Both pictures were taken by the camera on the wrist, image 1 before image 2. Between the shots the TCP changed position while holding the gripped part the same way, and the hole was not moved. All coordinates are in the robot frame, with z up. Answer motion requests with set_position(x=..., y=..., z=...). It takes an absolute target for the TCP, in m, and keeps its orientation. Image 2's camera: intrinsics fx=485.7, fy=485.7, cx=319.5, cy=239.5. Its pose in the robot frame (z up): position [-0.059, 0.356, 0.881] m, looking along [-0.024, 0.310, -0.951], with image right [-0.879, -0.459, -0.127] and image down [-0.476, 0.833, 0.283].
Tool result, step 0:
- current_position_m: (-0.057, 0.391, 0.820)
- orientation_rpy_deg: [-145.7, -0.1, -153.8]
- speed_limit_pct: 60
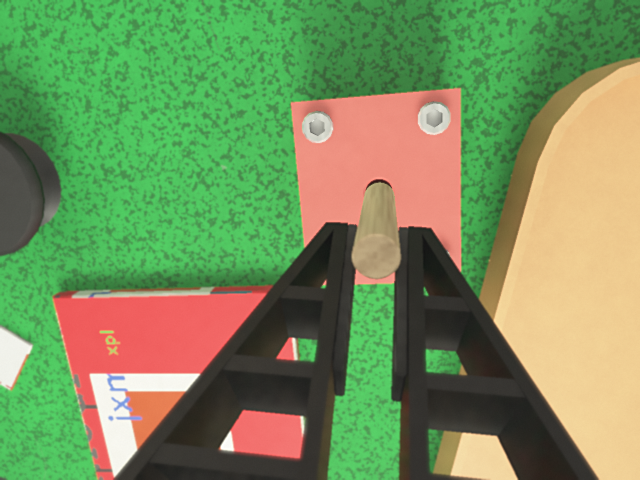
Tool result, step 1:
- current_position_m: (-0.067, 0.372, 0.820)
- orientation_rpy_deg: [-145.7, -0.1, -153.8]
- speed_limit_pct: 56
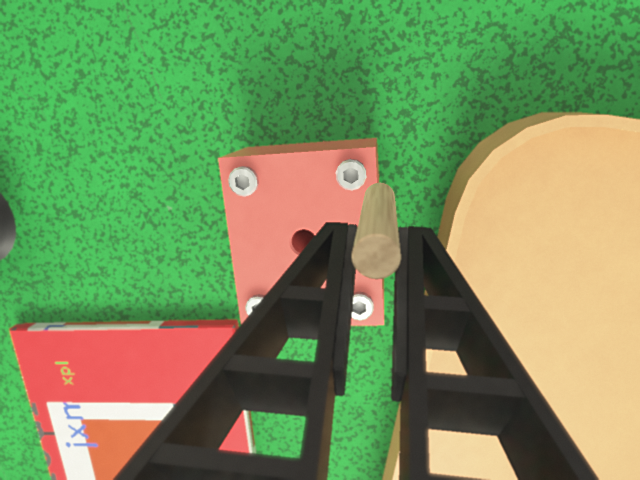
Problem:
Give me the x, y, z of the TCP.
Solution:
(-0.067, 0.372, 0.820)
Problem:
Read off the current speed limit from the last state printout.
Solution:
56%
